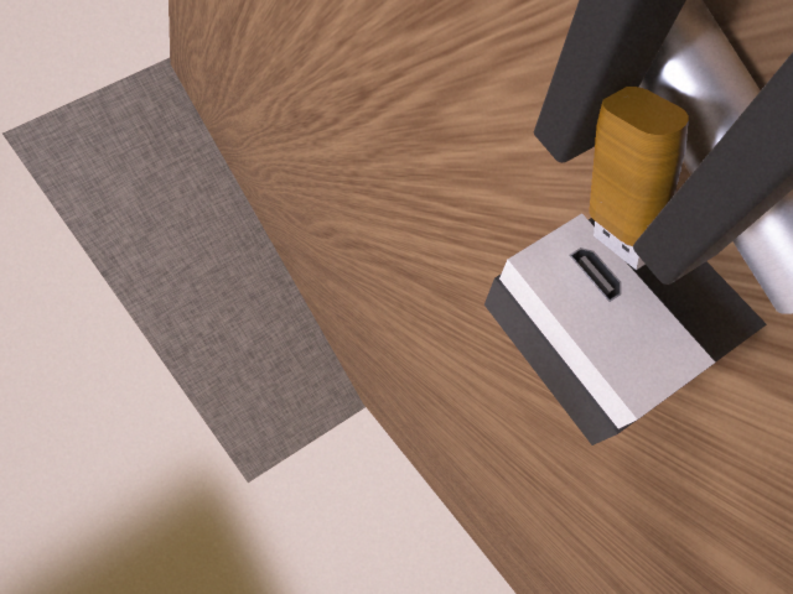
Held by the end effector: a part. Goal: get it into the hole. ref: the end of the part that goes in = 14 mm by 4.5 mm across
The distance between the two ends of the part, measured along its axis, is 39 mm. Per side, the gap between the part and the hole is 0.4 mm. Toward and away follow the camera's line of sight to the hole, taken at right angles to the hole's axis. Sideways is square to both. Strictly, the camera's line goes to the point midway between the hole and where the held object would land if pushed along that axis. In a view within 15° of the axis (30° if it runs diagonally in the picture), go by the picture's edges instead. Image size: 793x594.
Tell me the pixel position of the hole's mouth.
(598, 272)
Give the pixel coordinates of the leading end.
(621, 248)
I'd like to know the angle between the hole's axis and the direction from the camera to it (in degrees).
31°
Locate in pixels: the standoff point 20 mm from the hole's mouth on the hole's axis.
(627, 234)
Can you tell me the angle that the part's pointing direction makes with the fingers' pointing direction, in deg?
19°
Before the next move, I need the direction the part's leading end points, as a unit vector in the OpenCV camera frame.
[0.19, 0.60, 0.77]
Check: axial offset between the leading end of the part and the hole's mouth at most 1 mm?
no
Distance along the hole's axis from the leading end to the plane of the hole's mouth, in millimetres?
9.8 mm
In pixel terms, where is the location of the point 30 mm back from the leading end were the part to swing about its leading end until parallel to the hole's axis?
(679, 176)
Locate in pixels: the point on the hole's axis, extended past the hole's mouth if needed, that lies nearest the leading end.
(611, 254)
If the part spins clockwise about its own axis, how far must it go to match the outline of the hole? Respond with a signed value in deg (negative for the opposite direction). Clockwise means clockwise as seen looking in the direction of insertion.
-2
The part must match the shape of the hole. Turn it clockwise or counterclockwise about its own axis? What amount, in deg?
counterclockwise, 2°
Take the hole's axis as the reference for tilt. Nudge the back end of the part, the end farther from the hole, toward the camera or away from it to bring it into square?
Toward the camera
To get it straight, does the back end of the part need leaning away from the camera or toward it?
Toward the camera
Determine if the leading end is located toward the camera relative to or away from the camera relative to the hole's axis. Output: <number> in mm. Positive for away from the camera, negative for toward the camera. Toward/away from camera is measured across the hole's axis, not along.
3.0
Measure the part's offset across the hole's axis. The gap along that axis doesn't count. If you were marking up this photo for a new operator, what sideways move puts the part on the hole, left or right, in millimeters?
Left, 0.9 mm
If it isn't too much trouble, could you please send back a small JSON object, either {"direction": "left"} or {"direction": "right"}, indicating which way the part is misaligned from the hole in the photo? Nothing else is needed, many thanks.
{"direction": "right"}
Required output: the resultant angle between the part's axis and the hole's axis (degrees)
19°
